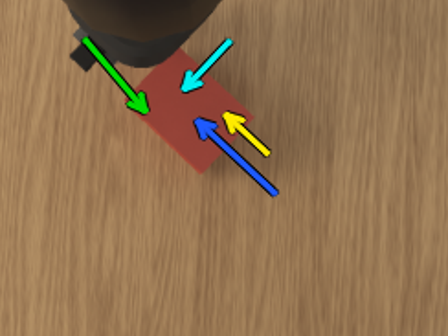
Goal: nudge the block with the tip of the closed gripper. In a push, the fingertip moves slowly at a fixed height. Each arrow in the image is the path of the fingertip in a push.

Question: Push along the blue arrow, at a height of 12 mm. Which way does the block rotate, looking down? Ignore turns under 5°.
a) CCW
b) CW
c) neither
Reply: c
